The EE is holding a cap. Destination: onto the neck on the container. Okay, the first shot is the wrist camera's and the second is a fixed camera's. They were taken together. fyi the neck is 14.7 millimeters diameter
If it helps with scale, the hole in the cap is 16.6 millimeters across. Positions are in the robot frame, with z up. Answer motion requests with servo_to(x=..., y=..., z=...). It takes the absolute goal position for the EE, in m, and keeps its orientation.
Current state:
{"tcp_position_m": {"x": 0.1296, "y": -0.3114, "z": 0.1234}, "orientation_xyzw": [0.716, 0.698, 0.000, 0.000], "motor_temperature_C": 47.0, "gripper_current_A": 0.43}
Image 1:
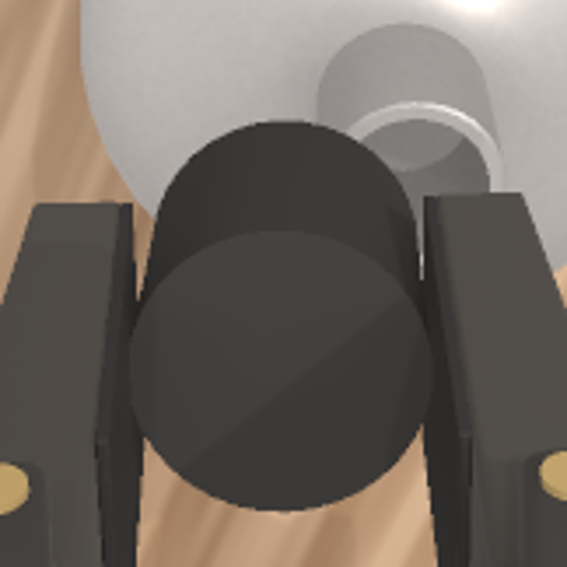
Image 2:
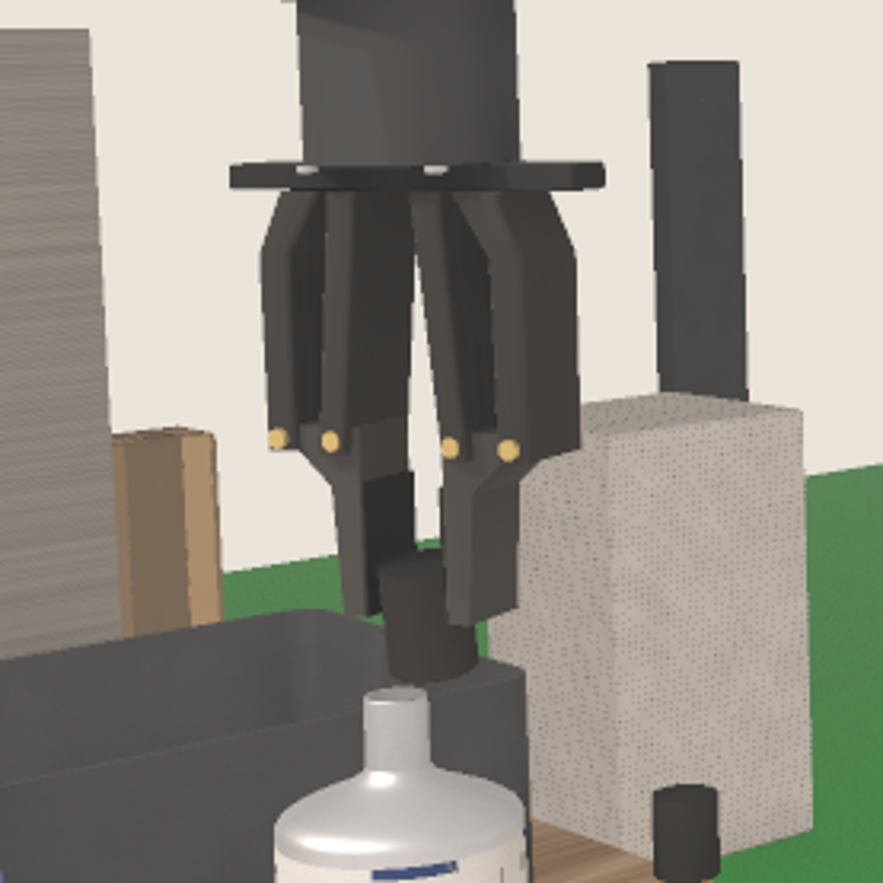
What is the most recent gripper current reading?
0.43 A
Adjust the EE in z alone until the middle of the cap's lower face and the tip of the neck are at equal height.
servo_to(x=0.1296, y=-0.3114, z=0.1163)
